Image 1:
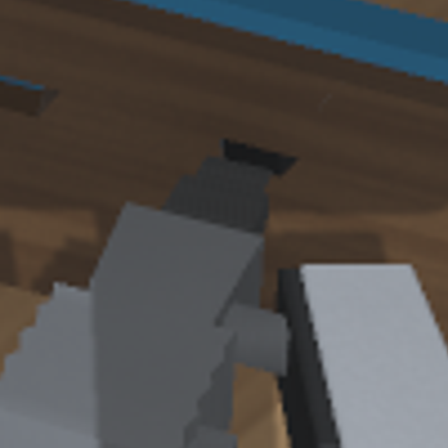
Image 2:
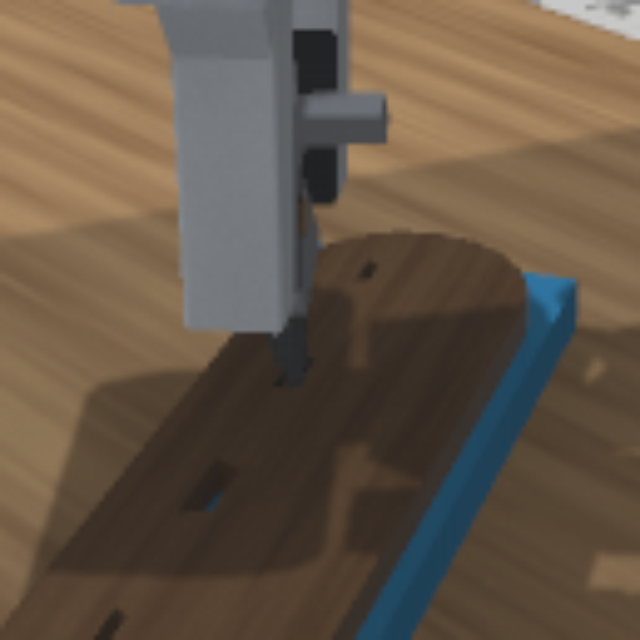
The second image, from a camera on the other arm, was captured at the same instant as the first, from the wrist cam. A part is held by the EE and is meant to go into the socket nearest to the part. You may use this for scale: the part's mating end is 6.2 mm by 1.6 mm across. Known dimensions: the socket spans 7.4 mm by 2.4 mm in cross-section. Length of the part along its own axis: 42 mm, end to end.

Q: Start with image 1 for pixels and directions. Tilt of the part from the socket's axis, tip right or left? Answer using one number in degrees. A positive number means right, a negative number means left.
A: 15.7
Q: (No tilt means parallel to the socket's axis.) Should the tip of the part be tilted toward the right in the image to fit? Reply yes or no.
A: no
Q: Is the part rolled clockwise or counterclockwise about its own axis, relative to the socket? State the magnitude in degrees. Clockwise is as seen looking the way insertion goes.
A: 12.3 degrees counterclockwise
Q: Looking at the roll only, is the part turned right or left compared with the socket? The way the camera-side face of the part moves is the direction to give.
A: Left
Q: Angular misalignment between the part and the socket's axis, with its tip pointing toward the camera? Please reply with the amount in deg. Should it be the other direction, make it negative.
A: -4.3
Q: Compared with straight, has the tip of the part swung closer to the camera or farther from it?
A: farther
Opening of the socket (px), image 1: [255, 158]
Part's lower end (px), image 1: [240, 170]
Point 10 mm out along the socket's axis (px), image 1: [256, 228]
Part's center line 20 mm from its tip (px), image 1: [171, 297]
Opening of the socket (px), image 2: [295, 370]
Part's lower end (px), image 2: [299, 369]
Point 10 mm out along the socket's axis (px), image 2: [290, 291]
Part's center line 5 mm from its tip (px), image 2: [292, 338]
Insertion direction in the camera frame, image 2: [0.04, 0.86, 0.52]
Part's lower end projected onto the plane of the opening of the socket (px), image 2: [299, 377]
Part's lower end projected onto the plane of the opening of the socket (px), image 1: [240, 163]
